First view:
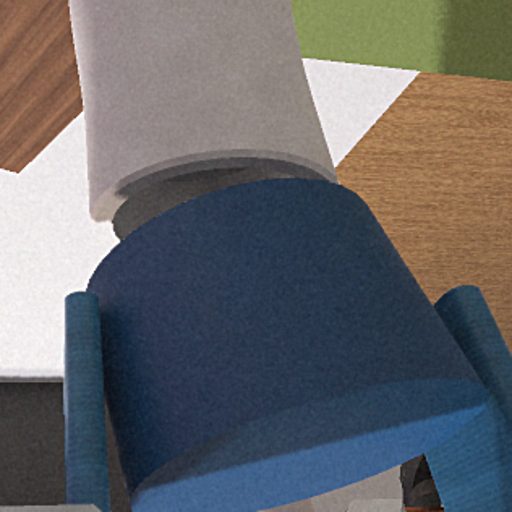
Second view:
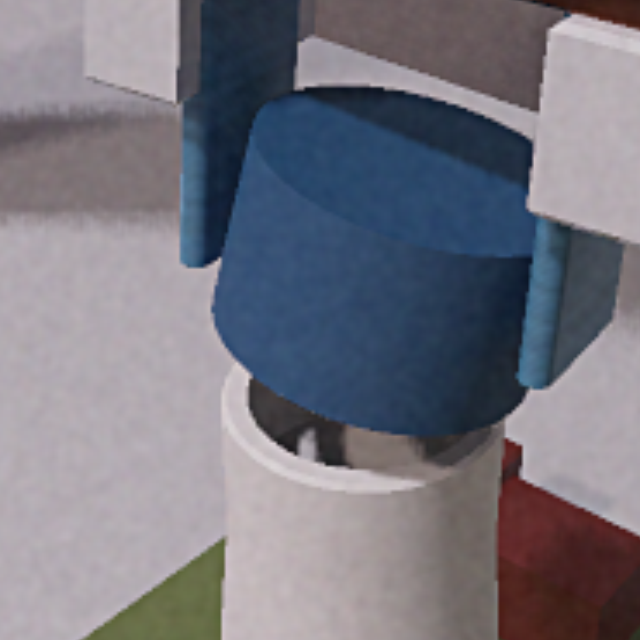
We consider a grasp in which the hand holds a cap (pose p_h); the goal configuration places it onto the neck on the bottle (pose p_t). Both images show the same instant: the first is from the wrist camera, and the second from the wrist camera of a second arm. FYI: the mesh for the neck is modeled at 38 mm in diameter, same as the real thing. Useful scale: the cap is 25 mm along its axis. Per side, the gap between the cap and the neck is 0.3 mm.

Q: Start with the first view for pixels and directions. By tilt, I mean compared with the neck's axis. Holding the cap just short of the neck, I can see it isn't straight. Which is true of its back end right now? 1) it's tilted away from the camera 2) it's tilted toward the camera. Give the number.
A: 2
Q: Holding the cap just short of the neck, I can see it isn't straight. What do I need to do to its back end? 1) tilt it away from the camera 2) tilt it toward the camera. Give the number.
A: 1
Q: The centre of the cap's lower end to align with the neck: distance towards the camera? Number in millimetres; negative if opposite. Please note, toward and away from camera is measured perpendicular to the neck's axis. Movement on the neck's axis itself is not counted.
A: -1
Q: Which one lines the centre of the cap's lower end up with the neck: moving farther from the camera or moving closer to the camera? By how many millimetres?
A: farther, 1 mm
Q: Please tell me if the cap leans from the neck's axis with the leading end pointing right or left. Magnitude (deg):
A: left, 11 degrees
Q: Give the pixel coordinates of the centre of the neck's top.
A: [212, 219]
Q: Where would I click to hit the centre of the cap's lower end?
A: [227, 272]
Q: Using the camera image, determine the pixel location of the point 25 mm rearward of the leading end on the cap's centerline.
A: [304, 456]
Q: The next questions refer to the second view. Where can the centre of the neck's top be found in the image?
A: [364, 393]
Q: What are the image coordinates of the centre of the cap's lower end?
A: [372, 336]
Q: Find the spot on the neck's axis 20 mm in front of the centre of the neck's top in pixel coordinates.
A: [367, 266]
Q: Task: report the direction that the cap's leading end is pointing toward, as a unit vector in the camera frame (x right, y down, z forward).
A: [-0.27, 0.83, 0.48]
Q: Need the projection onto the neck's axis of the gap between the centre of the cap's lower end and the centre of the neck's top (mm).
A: 9 mm
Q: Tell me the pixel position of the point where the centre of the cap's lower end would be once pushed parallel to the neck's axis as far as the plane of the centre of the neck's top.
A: [371, 391]
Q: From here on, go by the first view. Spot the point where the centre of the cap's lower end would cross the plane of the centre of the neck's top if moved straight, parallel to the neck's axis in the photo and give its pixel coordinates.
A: [217, 216]
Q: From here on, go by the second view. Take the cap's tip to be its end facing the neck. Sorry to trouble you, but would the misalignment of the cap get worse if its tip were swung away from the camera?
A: No
